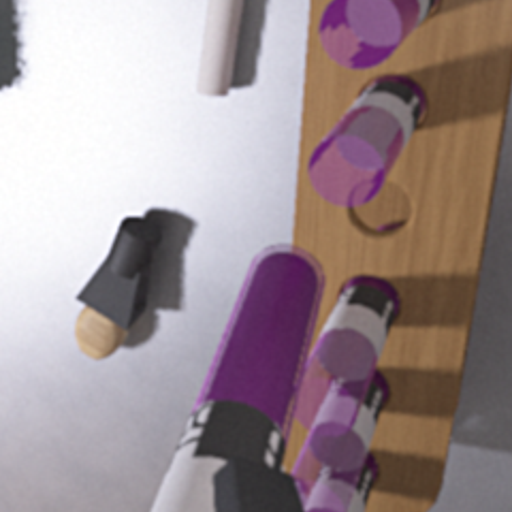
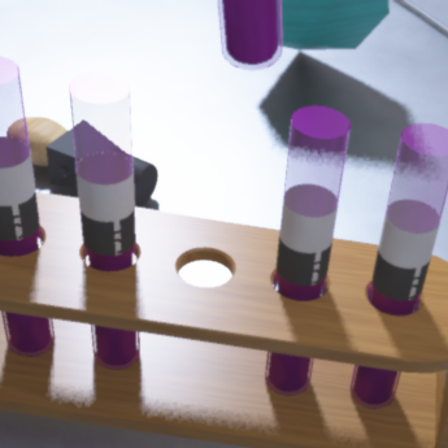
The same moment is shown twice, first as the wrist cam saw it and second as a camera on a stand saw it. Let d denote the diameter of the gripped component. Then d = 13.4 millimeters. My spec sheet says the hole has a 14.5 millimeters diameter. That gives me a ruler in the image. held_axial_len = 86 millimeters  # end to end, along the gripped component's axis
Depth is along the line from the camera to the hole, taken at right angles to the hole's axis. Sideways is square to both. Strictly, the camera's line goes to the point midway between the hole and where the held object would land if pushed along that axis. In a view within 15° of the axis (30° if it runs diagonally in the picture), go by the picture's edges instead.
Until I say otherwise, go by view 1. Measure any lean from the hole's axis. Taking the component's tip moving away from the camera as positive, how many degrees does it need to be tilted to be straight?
2°

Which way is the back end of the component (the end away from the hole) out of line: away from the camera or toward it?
Away from the camera

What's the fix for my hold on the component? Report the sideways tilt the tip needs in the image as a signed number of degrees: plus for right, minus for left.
9°

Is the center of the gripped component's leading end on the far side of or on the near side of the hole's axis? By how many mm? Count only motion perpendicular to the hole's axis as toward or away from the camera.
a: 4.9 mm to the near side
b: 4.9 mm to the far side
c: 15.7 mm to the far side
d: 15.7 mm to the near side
a

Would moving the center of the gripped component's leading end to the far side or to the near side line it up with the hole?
far side
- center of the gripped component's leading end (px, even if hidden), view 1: (287, 274)
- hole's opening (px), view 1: (380, 209)
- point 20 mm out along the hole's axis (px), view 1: (362, 241)
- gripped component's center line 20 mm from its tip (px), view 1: (266, 340)
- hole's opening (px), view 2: (205, 266)
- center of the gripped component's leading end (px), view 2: (252, 54)
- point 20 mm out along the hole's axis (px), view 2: (207, 203)
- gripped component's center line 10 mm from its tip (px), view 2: (250, 12)
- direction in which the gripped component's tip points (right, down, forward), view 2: [-0.01, 0.59, 0.81]
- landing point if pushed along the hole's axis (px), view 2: (239, 255)
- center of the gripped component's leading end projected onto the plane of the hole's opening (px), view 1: (355, 173)

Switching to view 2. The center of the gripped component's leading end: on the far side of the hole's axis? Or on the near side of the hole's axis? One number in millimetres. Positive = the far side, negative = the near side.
5.3

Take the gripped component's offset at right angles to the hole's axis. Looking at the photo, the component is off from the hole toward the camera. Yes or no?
No
